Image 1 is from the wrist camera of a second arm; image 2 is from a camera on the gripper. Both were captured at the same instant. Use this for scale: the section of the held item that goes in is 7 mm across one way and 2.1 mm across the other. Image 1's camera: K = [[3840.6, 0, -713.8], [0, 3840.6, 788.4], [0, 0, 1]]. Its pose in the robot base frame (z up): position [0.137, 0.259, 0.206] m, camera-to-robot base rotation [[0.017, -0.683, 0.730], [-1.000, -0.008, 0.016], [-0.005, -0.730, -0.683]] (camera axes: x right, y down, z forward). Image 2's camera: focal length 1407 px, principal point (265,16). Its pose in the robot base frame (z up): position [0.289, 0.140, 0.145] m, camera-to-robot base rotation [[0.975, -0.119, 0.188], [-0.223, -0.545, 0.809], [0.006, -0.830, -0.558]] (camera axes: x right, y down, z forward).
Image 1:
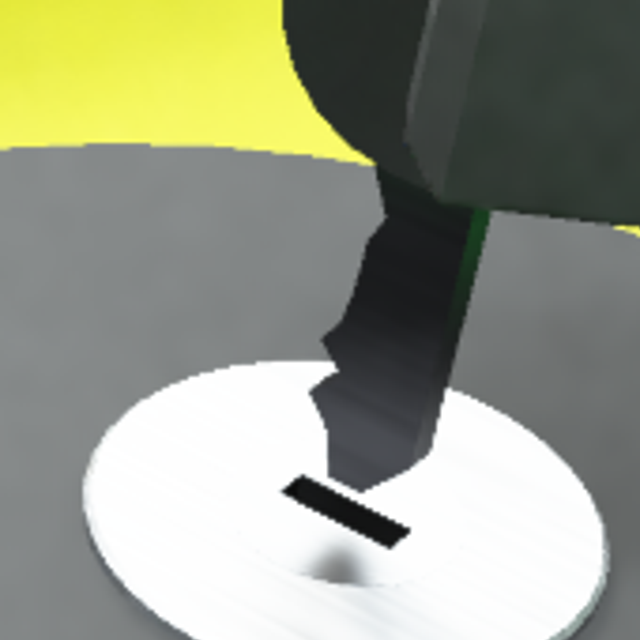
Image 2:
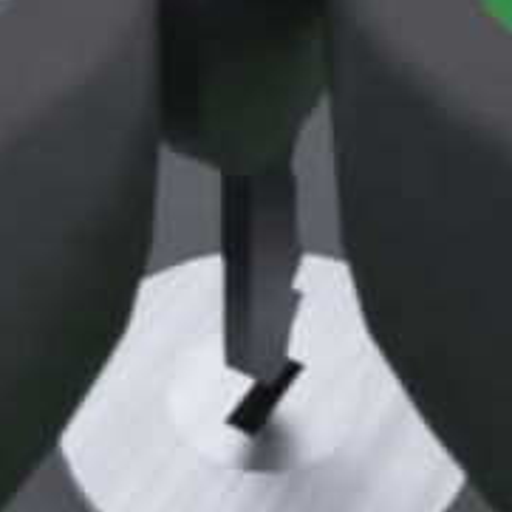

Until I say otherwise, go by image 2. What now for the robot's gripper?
It's lined up and straight, so push it straight in.
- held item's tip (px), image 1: (354,477)
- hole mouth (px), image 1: (345,512)
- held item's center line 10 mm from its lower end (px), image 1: (389,330)
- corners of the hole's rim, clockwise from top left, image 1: (276,493), (301,473), (414,530), (390,551)
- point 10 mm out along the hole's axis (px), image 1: (379,367)
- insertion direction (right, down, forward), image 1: [0.00, 0.73, 0.68]
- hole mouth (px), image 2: (265,393)
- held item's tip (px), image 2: (264,368)
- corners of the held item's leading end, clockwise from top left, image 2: (259,352), (286,364), (270,385), (242,373)
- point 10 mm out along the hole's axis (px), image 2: (266,287)
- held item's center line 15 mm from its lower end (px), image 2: (266,198)
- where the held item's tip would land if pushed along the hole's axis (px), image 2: (264,394)
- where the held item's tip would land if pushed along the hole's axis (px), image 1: (346,512)
